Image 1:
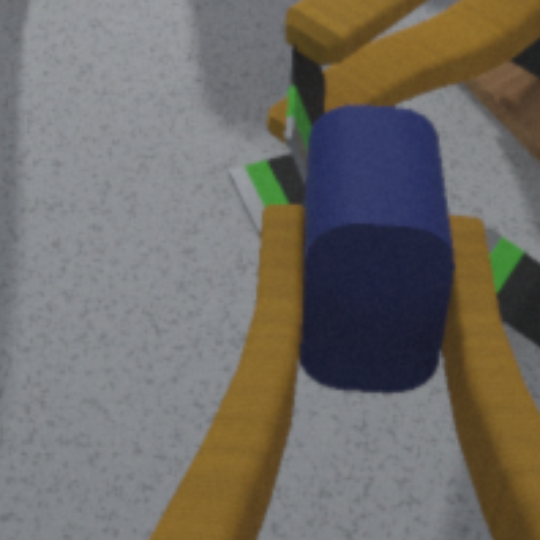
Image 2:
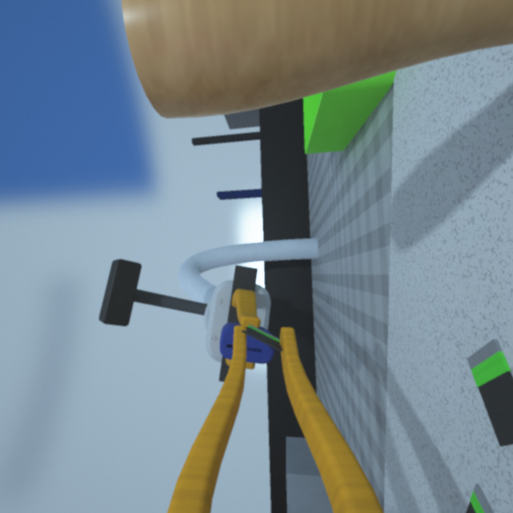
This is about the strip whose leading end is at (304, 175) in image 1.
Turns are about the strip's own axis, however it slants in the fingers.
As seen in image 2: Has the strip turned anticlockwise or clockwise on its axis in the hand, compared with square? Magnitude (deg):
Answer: Clockwise, 23 deg
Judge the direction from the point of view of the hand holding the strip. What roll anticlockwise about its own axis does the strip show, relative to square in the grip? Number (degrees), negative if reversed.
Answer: -23
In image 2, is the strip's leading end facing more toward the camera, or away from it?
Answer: Away
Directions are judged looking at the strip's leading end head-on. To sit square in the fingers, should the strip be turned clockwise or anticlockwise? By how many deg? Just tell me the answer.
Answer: Clockwise, 23 deg
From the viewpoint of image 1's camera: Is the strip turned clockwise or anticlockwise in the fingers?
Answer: Anticlockwise
